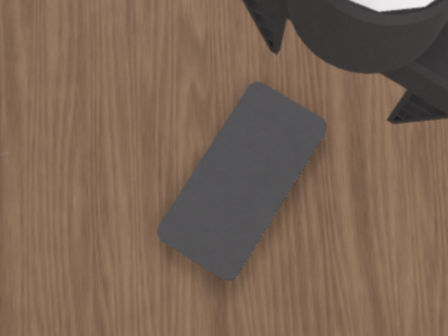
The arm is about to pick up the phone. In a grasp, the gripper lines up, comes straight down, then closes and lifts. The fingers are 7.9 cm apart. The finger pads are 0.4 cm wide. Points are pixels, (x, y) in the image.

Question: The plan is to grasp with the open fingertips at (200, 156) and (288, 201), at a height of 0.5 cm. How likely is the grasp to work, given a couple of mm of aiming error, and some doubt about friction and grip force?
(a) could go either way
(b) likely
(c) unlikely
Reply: b
